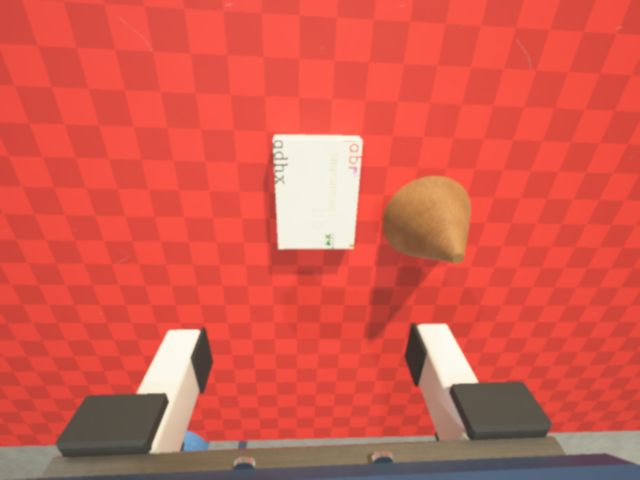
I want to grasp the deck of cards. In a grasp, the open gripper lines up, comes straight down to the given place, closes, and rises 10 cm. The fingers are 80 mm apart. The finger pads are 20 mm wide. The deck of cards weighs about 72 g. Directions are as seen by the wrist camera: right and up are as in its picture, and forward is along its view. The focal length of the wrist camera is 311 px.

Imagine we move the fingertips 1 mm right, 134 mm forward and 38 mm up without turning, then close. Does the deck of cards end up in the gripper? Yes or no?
Yes
